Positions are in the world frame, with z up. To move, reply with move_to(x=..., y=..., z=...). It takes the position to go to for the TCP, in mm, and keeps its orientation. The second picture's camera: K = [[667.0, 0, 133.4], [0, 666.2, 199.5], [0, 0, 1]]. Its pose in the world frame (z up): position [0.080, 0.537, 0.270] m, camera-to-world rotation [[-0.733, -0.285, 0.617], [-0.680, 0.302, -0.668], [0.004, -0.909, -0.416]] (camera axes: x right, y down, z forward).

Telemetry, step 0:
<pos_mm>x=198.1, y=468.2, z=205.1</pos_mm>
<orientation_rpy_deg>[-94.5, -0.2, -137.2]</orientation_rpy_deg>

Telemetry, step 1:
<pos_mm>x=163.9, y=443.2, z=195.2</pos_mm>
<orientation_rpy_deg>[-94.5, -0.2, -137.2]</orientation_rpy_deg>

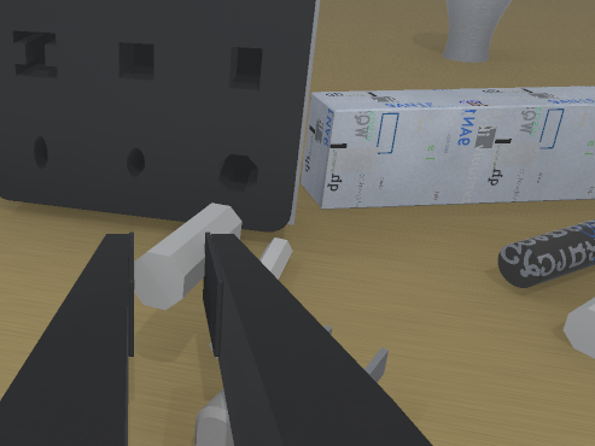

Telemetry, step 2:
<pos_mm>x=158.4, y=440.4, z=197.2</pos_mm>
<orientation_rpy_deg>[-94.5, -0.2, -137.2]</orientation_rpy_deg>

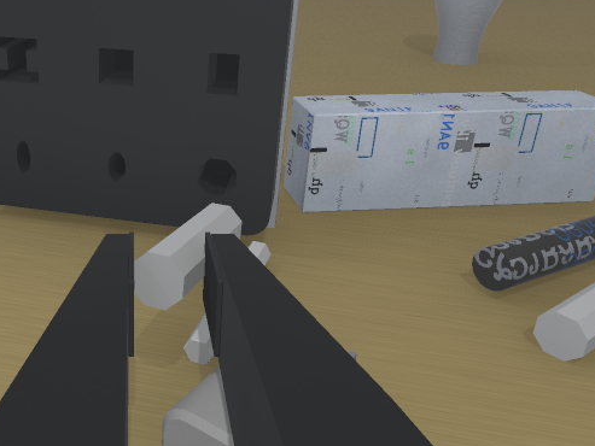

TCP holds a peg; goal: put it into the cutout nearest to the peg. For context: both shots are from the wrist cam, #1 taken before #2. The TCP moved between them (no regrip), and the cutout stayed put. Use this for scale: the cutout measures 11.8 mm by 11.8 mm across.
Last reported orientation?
[-94.5, -0.2, -137.2]
